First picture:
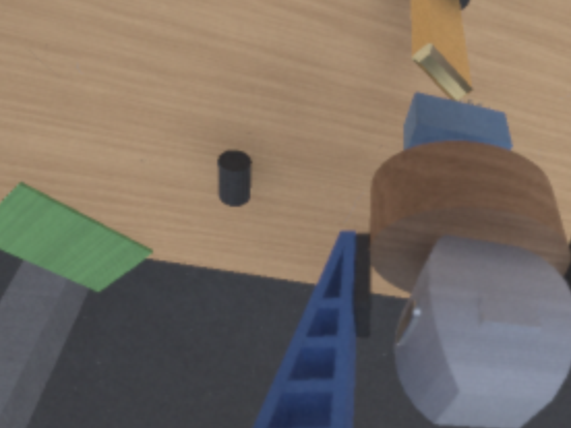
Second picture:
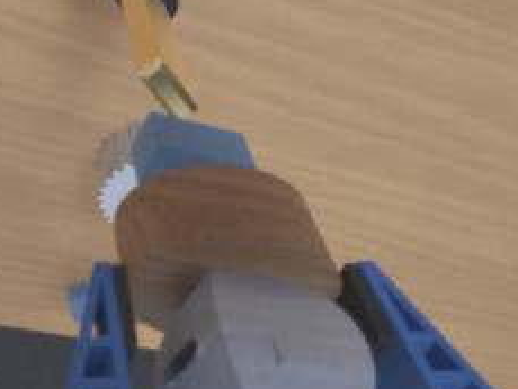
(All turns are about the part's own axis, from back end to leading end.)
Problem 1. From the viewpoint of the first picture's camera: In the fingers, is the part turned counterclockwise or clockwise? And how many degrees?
clockwise, 14°
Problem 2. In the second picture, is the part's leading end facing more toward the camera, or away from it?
away
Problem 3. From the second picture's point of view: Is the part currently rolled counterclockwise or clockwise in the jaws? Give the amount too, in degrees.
clockwise, 14°
